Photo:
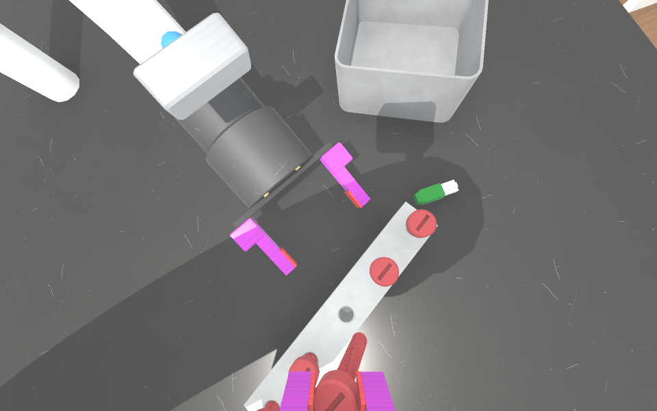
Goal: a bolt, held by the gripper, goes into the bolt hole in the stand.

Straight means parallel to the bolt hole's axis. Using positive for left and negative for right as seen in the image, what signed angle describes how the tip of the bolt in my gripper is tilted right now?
-10.5°
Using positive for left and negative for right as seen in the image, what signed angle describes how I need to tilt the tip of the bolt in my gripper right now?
10.5°
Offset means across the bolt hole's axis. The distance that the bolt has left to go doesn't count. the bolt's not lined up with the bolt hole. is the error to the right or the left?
to the right
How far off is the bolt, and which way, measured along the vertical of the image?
11.1 mm toward the bottom
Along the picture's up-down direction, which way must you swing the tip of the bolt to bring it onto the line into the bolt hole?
Downward
